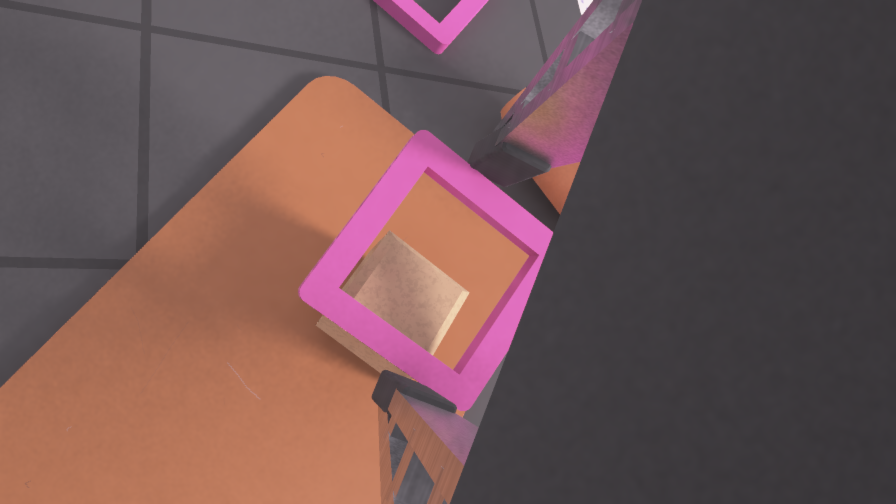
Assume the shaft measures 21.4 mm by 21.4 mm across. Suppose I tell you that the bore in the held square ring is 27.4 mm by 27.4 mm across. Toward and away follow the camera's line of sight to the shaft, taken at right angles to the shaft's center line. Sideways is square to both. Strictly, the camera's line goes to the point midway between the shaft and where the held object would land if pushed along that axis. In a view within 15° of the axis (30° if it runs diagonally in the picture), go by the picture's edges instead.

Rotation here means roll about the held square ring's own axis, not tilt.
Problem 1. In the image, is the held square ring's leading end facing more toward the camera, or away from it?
away
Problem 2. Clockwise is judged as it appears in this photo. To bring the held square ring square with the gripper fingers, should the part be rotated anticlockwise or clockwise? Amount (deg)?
anticlockwise, 13°
